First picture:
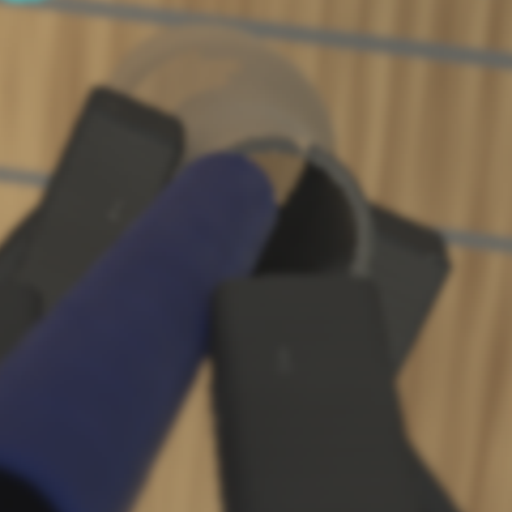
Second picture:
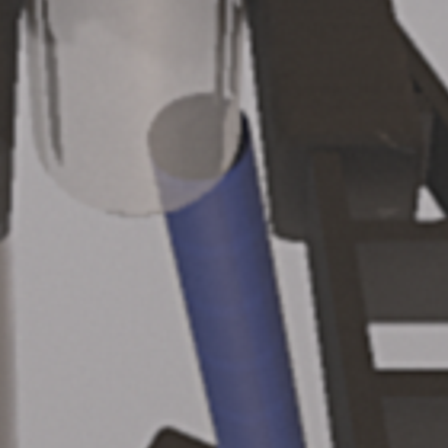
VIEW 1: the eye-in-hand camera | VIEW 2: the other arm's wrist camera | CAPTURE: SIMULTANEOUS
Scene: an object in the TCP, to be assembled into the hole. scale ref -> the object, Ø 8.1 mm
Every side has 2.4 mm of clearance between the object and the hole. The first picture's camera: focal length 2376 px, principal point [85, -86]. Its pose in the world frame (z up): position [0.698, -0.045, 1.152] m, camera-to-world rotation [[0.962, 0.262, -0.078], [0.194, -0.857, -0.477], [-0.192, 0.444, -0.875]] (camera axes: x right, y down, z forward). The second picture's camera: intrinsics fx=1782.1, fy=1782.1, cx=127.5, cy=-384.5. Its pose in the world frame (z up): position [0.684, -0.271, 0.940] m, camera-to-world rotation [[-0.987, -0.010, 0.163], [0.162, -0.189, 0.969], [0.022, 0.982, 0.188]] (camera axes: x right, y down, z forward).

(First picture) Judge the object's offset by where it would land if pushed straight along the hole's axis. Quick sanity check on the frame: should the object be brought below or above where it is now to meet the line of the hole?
Below
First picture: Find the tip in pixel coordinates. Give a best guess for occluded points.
[223, 205]
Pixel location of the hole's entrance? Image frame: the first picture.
[273, 236]
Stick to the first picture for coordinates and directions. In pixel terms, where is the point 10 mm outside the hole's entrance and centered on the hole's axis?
[286, 255]
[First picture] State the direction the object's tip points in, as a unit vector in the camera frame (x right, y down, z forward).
[0.14, 0.00, 0.99]
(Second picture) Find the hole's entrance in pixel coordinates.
[135, 126]
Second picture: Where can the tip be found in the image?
[199, 136]
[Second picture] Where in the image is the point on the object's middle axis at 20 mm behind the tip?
[229, 287]
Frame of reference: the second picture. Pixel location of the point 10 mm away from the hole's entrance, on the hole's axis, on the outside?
[136, 200]
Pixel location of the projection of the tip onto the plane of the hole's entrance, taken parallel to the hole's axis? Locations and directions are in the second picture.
[199, 114]
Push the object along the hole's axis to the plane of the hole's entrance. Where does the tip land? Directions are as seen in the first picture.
[220, 200]
